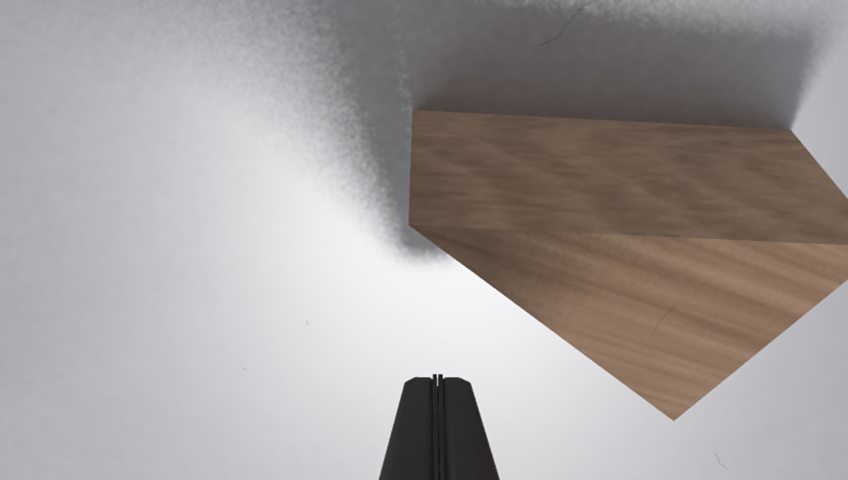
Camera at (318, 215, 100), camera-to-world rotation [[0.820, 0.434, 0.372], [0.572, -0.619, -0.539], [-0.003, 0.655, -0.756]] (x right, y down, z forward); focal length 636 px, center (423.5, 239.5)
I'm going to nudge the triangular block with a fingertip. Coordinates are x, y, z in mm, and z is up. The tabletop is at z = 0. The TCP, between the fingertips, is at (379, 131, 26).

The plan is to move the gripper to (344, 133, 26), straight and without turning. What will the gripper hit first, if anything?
Nothing
